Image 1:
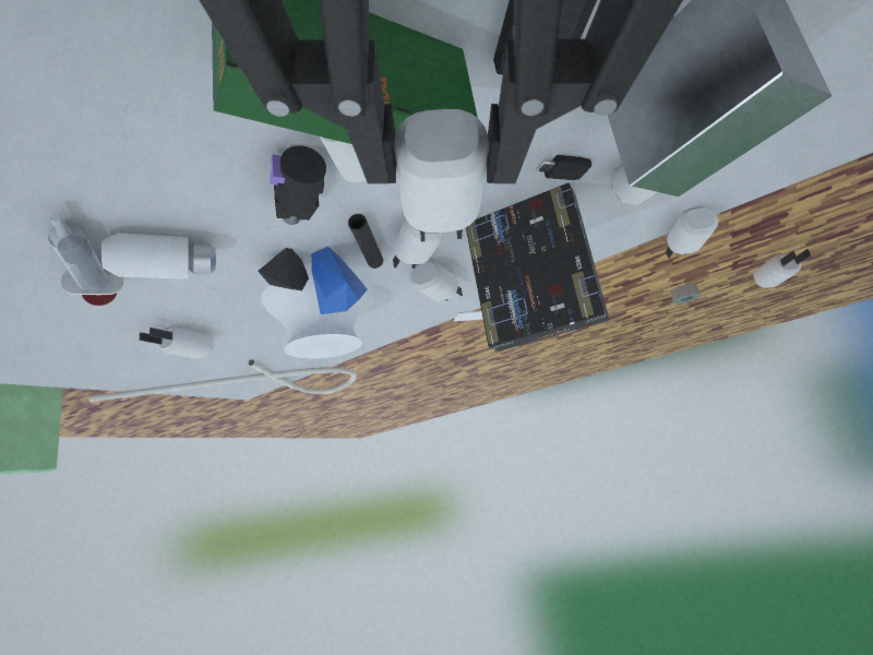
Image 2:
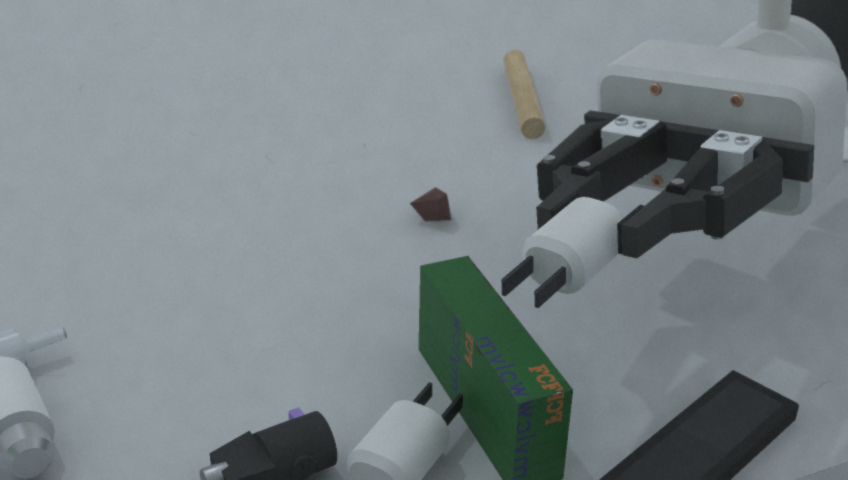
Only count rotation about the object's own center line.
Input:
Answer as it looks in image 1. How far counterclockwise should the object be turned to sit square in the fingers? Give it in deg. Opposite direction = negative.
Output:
-5

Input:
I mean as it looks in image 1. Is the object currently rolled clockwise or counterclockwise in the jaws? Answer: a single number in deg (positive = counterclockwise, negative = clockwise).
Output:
5

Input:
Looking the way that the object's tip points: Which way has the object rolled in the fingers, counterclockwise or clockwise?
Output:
counterclockwise

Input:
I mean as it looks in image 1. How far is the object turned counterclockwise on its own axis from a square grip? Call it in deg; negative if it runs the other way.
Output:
5
